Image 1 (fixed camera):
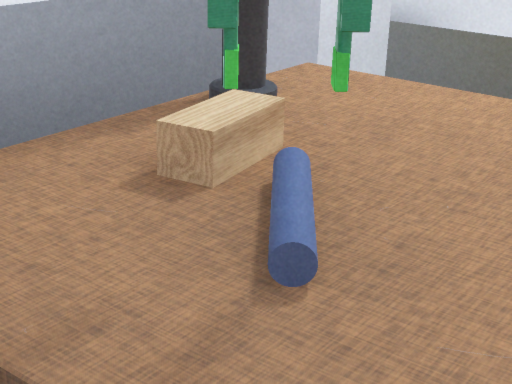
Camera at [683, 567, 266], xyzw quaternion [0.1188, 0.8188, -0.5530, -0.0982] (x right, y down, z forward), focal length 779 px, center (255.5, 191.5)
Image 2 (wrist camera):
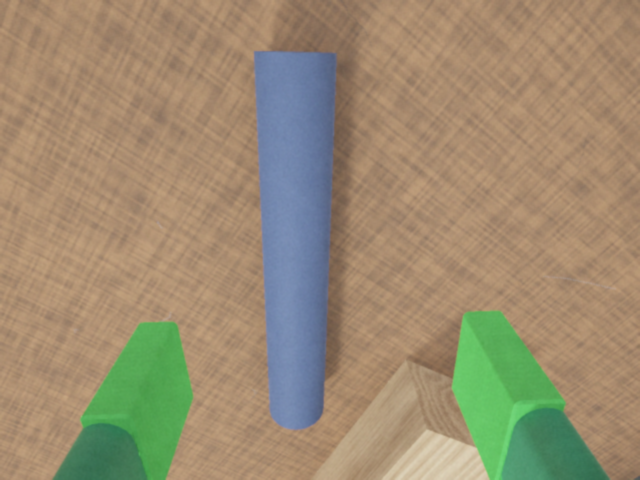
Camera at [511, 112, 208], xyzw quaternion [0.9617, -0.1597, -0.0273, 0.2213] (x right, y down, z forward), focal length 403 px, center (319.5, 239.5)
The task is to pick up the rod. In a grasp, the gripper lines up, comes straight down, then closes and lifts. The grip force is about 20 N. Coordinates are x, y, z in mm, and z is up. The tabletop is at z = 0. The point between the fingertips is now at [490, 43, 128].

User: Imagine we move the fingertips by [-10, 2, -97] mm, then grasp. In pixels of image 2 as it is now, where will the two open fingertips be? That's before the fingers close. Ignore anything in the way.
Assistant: [222, 219] and [368, 214]

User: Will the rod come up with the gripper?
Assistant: No

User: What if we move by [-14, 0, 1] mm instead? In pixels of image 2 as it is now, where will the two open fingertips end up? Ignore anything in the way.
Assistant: [135, 379] and [404, 370]

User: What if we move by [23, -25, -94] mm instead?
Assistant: [307, 249] and [449, 245]

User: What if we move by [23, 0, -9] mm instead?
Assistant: [273, 317] and [530, 309]

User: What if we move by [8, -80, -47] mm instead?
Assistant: [314, 411] and [471, 406]
